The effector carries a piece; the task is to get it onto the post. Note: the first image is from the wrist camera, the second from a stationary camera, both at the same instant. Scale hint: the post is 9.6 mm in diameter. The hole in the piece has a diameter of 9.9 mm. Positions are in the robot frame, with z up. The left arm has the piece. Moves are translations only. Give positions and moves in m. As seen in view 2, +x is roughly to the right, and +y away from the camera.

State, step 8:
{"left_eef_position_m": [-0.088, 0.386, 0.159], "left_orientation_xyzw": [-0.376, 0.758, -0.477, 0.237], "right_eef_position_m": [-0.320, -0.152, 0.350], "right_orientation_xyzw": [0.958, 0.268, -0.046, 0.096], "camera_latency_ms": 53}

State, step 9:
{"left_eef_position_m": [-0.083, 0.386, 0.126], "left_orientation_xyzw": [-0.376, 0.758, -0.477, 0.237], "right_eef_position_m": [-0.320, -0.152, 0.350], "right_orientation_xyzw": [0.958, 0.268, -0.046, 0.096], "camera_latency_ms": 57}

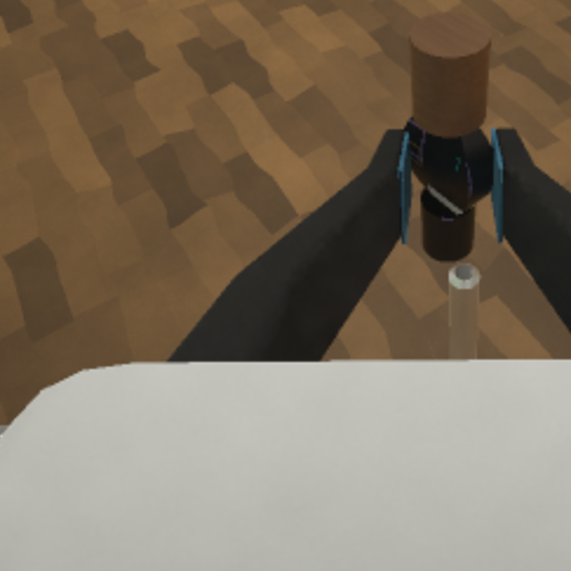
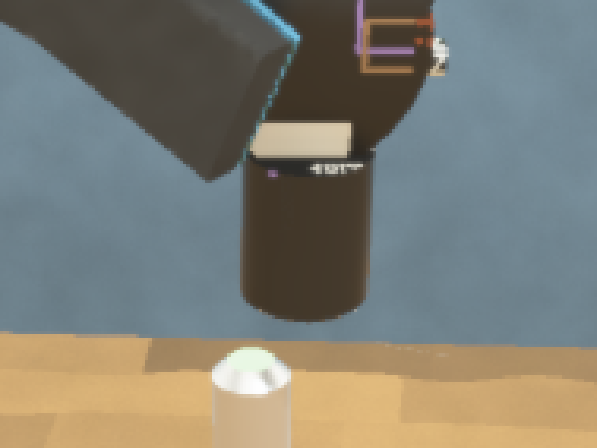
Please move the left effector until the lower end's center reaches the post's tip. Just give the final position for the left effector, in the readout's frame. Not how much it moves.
[-0.089, 0.385, 0.117]
